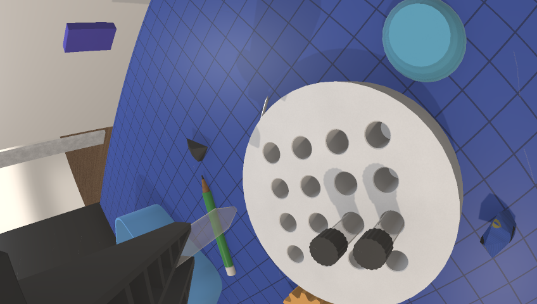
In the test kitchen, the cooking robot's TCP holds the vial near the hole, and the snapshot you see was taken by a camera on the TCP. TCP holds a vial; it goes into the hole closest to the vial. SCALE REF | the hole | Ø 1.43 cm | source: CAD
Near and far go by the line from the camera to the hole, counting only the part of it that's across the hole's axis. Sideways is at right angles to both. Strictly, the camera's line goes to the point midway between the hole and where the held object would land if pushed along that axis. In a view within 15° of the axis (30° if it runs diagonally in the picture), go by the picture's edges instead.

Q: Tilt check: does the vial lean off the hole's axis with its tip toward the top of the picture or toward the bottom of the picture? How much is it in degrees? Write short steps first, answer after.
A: Tip at [234, 208]
30 mm back along its center line: [197, 235]
If it were straight, that would be at [194, 227]
The difference has a component of 8.4 px toward the bottom of the picture
At about 1.92 px/mm, that's 8.4 / 1.92 = 4.4 mm
Its rear end leans asin(4.4 / 30) = 8° that way, so its tip points toward the top of the picture
So: up, 8°
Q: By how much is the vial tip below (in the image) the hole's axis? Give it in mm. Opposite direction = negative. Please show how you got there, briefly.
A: Tip at [234, 208], hole at [279, 188]
Gap along the axis ≈ 40.9 mm
Pushed straight in, it lands at [277, 188]
Its miss has a component of 1.3 px toward the top of the picture
Scale that way ≈ 1.47 px/mm
Offset = 1.3 / 1.47 = 0.9 mm
So: -0.9
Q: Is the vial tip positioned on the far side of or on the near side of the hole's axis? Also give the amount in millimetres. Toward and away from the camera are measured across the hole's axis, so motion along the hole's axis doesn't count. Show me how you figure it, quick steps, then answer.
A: Tip at [234, 208], hole at [279, 188]
Gap along the axis ≈ 40.9 mm
Pushed straight in, it lands at [277, 188]
Its miss has a component of 1.5 px to the far side
Scale that way ≈ 1.09 px/mm
Offset = 1.5 / 1.09 = 1.4 mm
So: far side, 1.4 mm
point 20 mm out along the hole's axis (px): [260, 198]
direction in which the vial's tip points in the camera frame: [0.57, -0.34, 0.75]
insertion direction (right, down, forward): [0.63, -0.21, 0.75]
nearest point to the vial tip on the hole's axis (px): [236, 209]
